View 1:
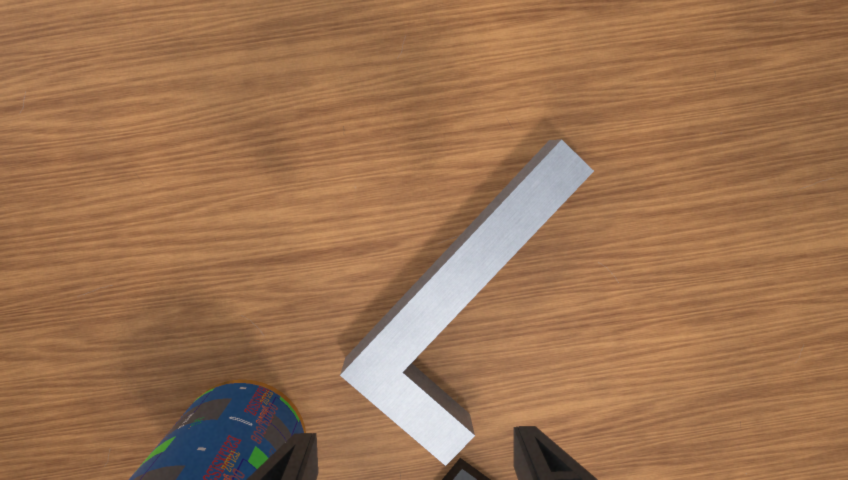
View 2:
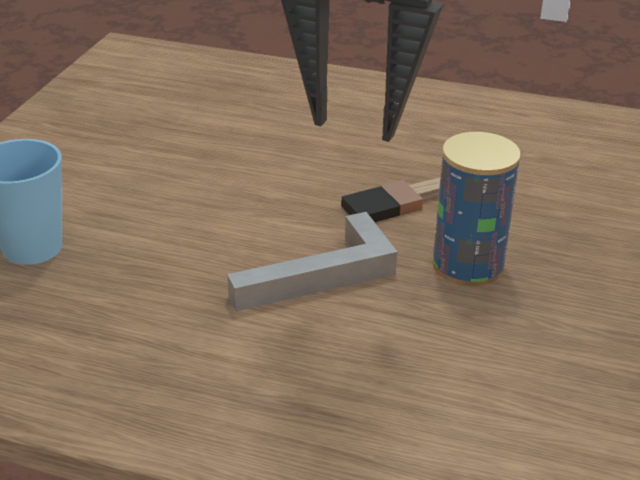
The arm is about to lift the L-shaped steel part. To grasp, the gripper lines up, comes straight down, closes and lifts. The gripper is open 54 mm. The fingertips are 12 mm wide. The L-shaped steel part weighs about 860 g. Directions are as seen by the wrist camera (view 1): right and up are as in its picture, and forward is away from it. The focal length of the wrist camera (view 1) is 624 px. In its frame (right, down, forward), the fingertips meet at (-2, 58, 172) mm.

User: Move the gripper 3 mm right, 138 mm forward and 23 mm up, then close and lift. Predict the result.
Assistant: It swings in the fingers, since they grip too far from its center of mass.
